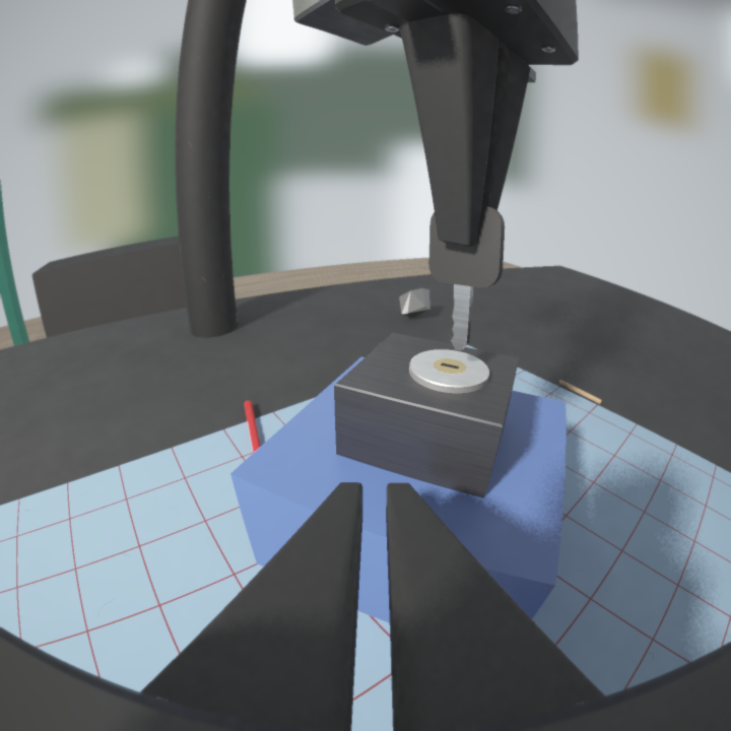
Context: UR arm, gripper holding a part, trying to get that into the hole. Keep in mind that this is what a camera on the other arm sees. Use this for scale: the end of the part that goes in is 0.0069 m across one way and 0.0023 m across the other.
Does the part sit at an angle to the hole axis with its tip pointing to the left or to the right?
right
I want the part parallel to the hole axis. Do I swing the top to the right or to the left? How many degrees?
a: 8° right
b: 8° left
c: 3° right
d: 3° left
c
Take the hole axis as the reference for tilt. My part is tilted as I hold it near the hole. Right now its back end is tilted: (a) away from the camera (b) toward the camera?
a
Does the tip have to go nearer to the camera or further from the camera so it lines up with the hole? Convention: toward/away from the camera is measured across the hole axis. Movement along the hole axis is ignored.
further
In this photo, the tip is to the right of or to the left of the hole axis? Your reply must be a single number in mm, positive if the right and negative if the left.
2.7
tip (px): (459, 349)
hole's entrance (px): (449, 366)
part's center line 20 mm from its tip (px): (462, 295)
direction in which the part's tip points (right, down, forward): [-0.01, 0.95, 0.31]
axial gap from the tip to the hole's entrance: 8.2 mm
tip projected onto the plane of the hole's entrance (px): (456, 369)
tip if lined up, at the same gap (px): (452, 346)
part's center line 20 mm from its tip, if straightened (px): (465, 297)
